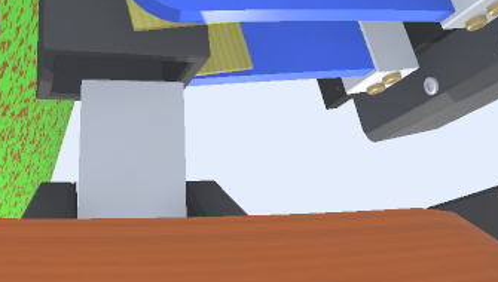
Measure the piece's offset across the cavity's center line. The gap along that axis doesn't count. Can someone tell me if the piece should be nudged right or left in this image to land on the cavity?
It should be nudged left.
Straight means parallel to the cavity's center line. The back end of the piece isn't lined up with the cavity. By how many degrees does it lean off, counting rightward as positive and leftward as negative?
-2°
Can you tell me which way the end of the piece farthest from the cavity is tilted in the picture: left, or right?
Left
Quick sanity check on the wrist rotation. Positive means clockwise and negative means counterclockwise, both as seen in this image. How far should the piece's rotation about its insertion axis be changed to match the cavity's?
8°
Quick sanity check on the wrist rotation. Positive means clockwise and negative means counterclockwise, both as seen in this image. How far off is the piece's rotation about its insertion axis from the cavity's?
-8°
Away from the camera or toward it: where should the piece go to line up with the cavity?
Toward it
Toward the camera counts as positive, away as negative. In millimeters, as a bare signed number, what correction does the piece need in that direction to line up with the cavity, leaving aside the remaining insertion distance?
2
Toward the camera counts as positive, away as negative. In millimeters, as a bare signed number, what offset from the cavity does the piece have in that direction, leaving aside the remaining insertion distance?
-2
